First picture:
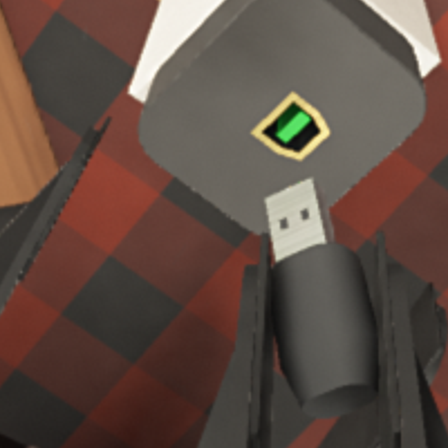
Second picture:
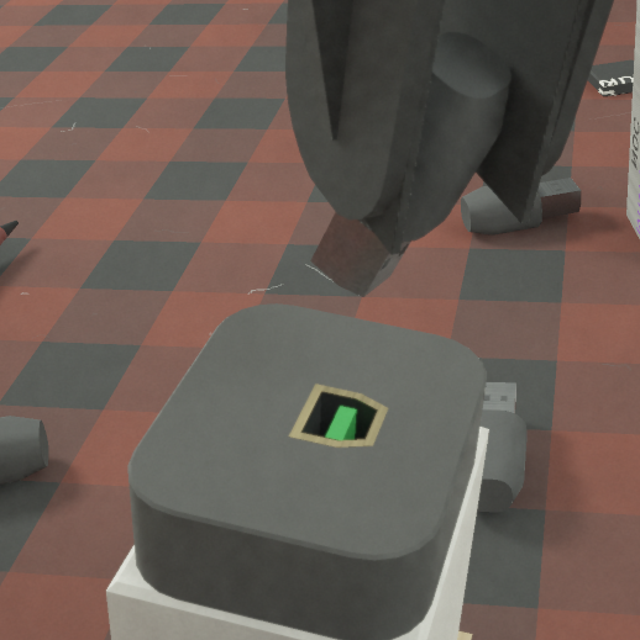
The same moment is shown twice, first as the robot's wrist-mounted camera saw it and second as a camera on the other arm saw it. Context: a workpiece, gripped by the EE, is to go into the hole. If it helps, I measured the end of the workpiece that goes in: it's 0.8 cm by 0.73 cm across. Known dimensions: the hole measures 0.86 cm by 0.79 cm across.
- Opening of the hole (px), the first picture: (293, 129)
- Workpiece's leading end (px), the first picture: (299, 197)
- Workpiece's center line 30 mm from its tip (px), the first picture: (337, 390)
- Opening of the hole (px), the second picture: (341, 418)
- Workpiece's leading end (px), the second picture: (353, 268)
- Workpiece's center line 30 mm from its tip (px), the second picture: (460, 75)
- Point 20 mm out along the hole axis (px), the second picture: (348, 287)
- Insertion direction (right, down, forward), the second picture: [-0.08, 0.81, 0.59]
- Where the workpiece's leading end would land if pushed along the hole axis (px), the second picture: (345, 409)
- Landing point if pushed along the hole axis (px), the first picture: (300, 123)
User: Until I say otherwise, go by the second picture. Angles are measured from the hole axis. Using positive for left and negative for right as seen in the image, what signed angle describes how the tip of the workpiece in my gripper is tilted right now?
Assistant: 19°
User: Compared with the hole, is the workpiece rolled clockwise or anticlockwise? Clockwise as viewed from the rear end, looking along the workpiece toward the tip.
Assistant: Clockwise
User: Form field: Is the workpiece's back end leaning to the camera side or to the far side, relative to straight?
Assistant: The back end leans 13° to the camera side.
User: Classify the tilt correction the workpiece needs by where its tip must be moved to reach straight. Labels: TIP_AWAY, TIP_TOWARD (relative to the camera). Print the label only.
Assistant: TIP_TOWARD
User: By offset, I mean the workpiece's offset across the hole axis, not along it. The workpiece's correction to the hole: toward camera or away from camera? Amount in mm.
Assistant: Toward camera, 1.7 mm.
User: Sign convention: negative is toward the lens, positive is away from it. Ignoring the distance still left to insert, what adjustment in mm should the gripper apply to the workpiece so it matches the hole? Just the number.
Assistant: -1.7
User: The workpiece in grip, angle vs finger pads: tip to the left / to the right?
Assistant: Left
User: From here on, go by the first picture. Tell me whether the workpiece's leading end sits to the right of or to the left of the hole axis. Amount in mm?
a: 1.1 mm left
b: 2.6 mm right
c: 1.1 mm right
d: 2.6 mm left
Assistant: c
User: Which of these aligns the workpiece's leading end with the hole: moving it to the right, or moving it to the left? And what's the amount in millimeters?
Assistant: Left, 1.1 mm
